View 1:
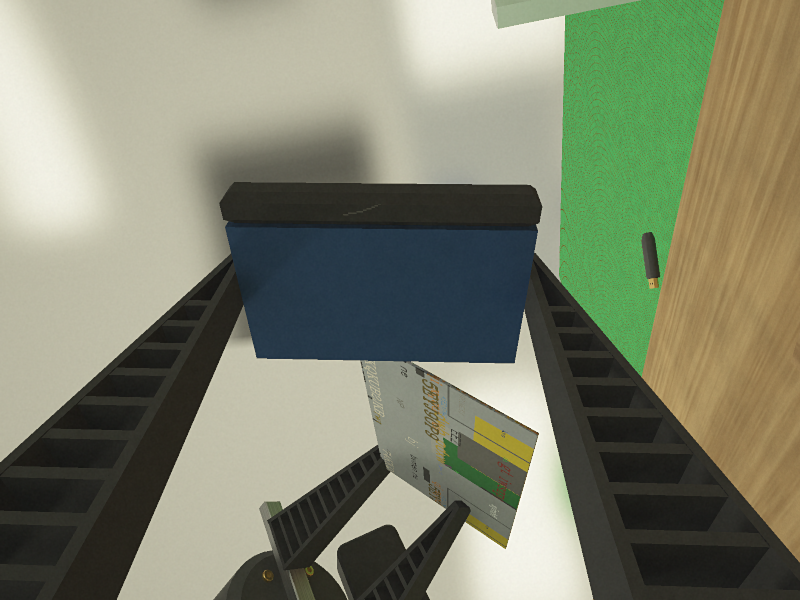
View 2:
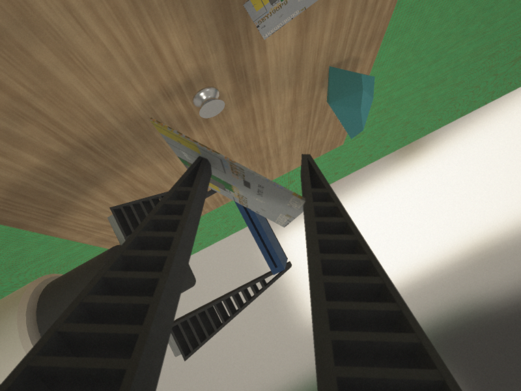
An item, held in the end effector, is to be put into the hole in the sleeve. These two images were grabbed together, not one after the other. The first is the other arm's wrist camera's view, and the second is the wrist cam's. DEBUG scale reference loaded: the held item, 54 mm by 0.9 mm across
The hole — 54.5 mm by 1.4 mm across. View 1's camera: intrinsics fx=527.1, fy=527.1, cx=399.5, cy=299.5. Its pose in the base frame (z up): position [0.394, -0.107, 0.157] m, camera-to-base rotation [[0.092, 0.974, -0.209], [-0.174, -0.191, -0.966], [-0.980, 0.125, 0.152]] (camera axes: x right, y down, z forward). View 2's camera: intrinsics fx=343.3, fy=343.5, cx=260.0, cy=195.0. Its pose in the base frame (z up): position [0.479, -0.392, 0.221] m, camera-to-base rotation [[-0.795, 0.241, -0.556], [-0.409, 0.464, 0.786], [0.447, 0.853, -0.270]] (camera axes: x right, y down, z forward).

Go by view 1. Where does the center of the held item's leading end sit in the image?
x=438, y=378

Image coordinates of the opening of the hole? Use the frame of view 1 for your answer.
x=385, y=350

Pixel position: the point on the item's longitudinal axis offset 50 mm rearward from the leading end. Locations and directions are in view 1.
x=440, y=463

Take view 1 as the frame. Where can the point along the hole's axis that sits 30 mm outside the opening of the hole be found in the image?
x=388, y=430

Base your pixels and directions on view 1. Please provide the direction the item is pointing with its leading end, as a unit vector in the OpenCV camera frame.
[-0.06, -0.66, -0.75]

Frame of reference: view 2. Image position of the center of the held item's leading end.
x=240, y=203

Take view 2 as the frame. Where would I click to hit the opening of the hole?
x=253, y=224

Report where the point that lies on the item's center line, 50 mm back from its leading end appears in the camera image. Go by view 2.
x=235, y=184

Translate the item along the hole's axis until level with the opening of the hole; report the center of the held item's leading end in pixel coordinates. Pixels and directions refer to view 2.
x=243, y=203

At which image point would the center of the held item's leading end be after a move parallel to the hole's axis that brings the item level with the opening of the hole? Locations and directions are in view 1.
x=440, y=350

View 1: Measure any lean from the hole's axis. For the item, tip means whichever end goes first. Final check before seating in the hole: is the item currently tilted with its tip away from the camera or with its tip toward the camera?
It is tilted with its tip 11° toward the camera.

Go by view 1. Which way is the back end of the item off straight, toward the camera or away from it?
Away from the camera, by 11°.

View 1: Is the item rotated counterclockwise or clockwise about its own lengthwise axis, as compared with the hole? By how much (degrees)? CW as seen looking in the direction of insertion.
Counterclockwise, 34 degrees

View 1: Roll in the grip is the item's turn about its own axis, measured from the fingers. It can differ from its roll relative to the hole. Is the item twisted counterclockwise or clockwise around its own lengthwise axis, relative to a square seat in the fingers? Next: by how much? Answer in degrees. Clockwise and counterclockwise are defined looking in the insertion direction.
Clockwise, 27 degrees

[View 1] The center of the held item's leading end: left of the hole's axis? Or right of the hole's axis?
Right

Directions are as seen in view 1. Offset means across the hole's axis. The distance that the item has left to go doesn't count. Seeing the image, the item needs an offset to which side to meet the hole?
The left

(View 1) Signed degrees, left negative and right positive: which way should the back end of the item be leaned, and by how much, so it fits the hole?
-3°

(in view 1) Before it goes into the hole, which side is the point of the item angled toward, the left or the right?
It's angled toward the left.
